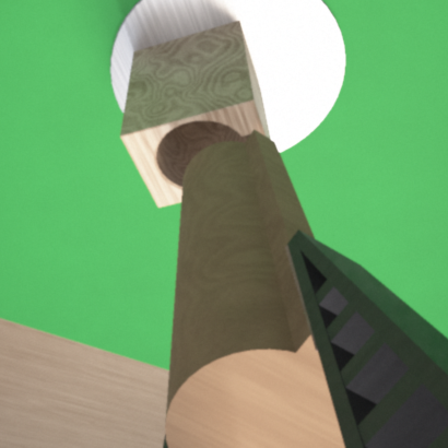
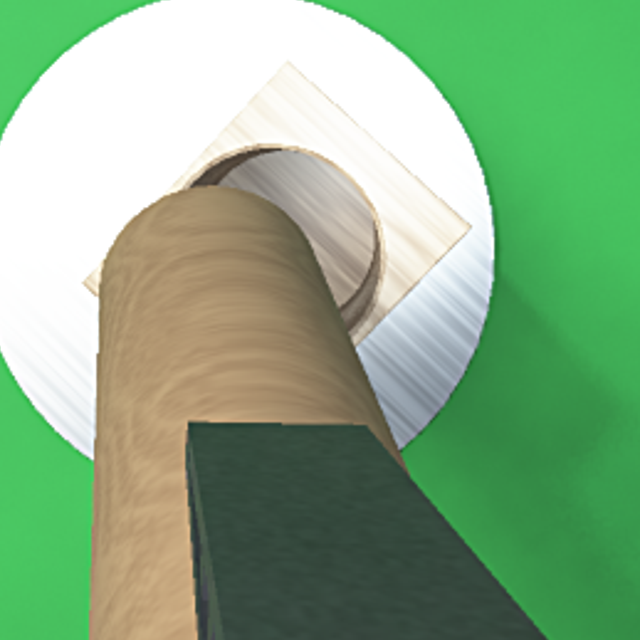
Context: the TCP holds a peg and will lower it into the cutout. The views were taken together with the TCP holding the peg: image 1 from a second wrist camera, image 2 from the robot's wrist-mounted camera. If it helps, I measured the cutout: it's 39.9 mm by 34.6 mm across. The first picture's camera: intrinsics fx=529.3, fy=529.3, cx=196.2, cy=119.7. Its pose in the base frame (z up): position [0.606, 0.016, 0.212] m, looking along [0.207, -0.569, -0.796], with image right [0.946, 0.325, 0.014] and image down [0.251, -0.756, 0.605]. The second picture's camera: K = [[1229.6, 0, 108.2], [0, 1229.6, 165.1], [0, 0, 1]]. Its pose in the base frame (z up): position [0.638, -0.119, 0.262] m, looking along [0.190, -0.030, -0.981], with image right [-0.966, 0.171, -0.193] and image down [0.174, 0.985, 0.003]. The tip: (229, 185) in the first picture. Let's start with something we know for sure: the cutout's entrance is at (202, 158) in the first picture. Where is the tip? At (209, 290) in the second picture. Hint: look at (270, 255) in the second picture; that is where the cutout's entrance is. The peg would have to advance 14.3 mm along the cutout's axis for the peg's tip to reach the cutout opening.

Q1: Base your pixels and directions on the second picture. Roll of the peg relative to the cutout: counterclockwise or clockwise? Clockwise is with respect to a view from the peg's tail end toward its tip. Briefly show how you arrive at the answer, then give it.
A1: Across its tip, its midline runs from (99, 289) to (319, 292)
Matched to the cutout, that would run from (127, 222) to (289, 356)
So it's rolled about 40° counterclockwise
Answer: Counterclockwise
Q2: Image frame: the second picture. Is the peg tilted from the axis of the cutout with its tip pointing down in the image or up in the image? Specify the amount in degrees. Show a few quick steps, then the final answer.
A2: Tip at (209, 290)
30 mm back along its center line: (227, 383)
If it were straight, that would be at (183, 315)
The difference has a component of 69.1 px down in the image
At about 7.89 px/mm, that's 69.1 / 7.89 = 8.8 mm
Its tail end leans asin(8.8 / 30) = 17° that way, so its tip points up in the image
Answer: Up, 17 degrees
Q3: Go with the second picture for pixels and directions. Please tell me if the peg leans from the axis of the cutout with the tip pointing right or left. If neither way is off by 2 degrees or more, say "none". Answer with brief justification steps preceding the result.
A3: Tip at (209, 290)
30 mm back along its center line: (227, 383)
If it were straight, that would be at (183, 315)
The difference has a component of 42.7 px right
At about 7.87 px/mm, that's 42.7 / 7.87 = 5.4 mm
Its tail end leans asin(5.4 / 30) = 10° that way, so its tip points left
Answer: Left
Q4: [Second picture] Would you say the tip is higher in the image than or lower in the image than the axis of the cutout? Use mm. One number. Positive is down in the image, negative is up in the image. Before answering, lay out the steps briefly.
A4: Tip at (209, 290), cutout at (270, 255)
Gap along the axis ≈ 14.3 mm
Pushed straight in, it lands at (219, 281)
Its miss has a component of 26.9 px down in the image
Scale that way ≈ 6.21 px/mm
Offset = 26.9 / 6.21 = 4.3 mm
Answer: 4.3
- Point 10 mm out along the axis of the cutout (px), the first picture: (203, 177)
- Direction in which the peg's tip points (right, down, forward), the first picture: [0.00, -0.30, 0.96]
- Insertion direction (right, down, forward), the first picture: [-0.01, -0.60, 0.80]
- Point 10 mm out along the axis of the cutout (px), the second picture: (266, 260)
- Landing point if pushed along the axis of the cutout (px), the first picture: (227, 158)
